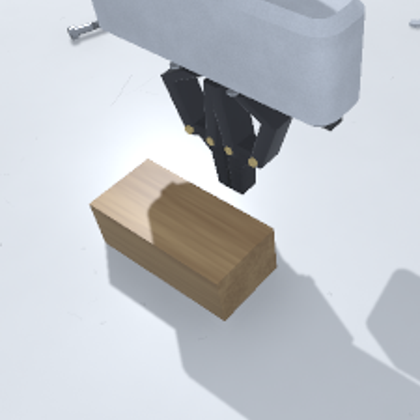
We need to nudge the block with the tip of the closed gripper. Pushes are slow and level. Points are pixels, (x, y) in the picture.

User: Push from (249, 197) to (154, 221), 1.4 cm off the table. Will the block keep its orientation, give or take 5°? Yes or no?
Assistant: No
